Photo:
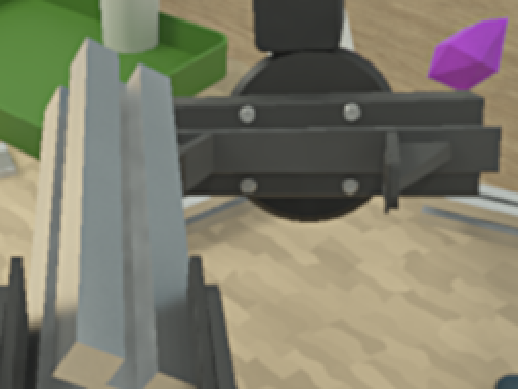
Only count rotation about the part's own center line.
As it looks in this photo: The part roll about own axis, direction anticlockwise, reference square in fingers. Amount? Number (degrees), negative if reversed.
-28.3
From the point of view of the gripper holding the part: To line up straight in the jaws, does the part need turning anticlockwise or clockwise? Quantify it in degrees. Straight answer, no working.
anticlockwise, 28.3°
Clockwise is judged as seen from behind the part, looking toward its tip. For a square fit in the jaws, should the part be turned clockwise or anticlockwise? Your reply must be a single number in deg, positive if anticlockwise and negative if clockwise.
28.3
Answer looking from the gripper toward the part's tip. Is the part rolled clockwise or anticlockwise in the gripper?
clockwise
